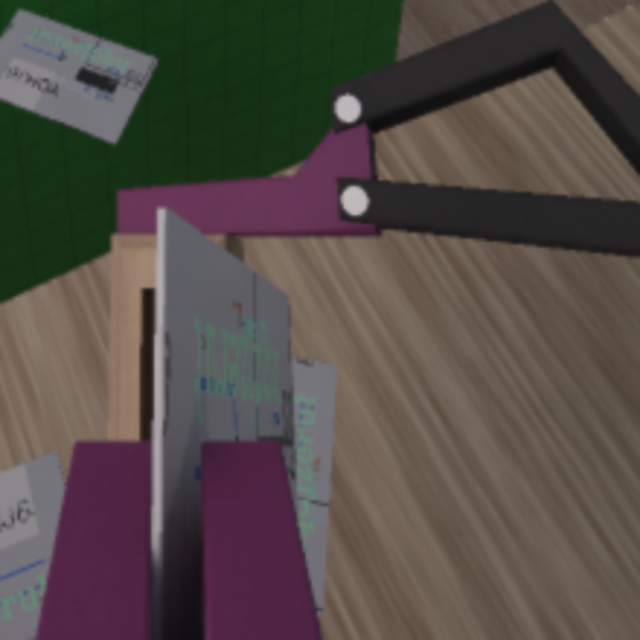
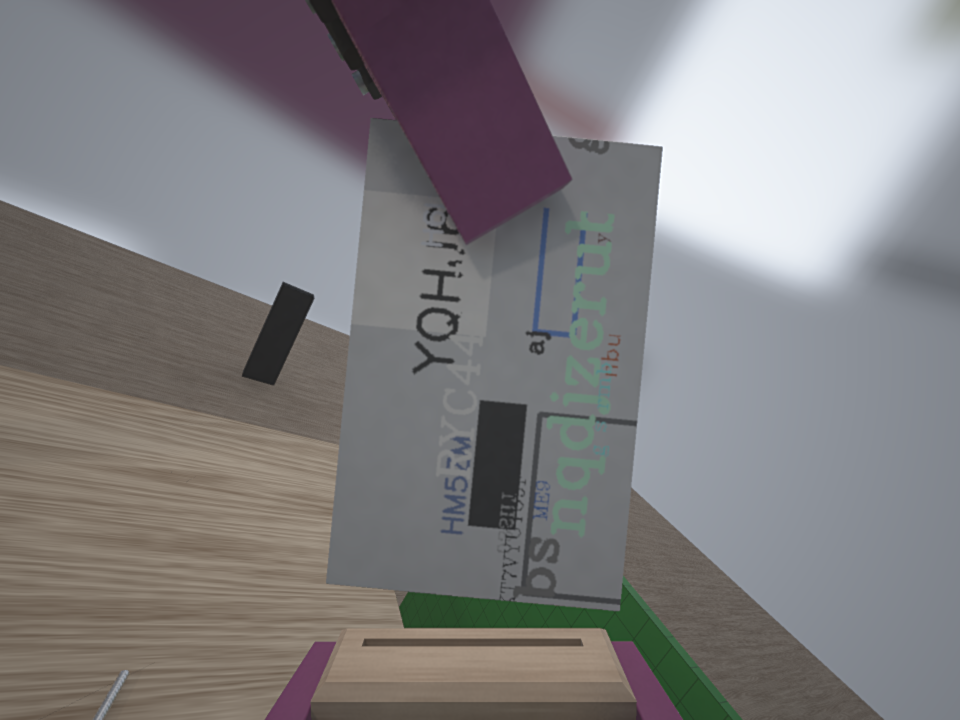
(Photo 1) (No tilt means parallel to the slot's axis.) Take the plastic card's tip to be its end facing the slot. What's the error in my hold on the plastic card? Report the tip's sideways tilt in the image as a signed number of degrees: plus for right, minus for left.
5°
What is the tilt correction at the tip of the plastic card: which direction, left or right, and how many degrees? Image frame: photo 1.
Left, 5°
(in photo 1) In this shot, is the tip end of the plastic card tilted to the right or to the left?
It's tilted to the right.
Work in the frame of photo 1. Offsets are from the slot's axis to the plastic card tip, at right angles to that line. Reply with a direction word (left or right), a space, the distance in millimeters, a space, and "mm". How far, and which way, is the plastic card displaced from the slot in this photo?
right 25 mm
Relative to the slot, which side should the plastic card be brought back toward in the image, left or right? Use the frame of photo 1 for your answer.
Left
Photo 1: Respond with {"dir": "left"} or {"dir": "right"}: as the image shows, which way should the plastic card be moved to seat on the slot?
{"dir": "left"}
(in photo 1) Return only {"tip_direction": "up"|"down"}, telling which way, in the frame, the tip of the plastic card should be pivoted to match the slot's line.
{"tip_direction": "up"}
